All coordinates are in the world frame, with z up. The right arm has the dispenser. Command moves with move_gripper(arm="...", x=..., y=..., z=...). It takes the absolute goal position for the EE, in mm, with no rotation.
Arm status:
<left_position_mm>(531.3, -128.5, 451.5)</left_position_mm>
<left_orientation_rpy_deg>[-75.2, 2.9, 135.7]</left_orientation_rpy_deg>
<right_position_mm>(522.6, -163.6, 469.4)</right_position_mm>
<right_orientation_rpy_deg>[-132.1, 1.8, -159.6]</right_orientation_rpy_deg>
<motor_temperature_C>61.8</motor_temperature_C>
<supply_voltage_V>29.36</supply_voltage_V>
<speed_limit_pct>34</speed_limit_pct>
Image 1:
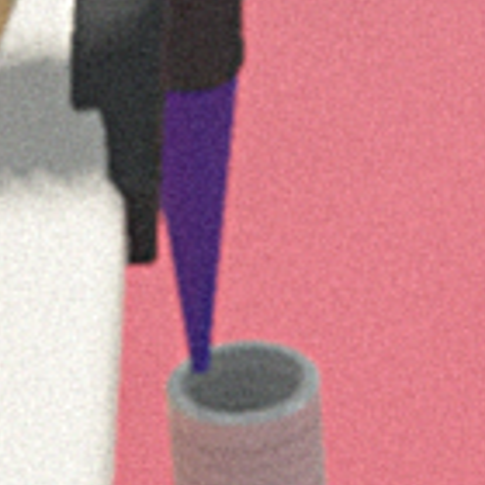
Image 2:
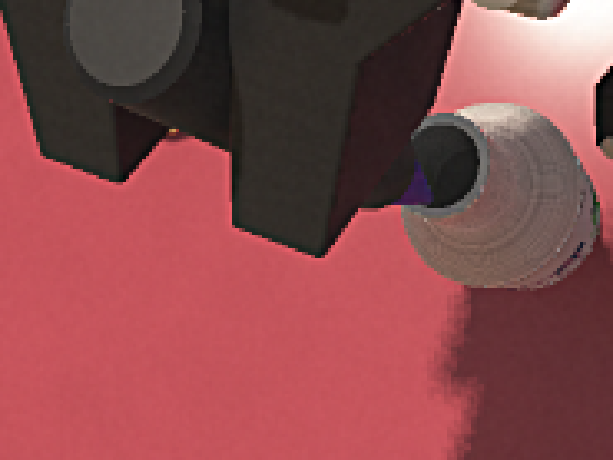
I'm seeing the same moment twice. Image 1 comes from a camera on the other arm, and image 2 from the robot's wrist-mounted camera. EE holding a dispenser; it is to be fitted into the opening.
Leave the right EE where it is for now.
move_gripper(arm="right", x=522.6, y=-163.6, z=469.4)

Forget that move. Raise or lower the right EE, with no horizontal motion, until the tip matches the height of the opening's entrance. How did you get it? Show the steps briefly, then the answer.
Now at (522.6, -163.6, 469.4)
Move by (0.0, 0.0, -0.2)
x: 522.6 + 0.0 = 522.6
y: -163.6 + 0.0 = -163.6
z: 469.4 - 0.2 = 469.2
Answer: move_gripper(arm="right", x=522.6, y=-163.6, z=469.2)

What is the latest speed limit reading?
34%
